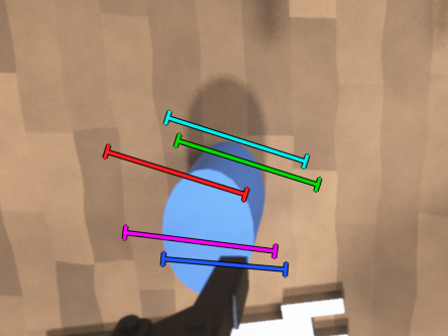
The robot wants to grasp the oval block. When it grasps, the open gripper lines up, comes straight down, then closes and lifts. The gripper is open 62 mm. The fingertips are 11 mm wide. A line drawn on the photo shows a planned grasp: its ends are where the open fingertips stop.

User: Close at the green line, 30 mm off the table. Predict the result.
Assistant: A finger catches its edge, and pushes it aside.
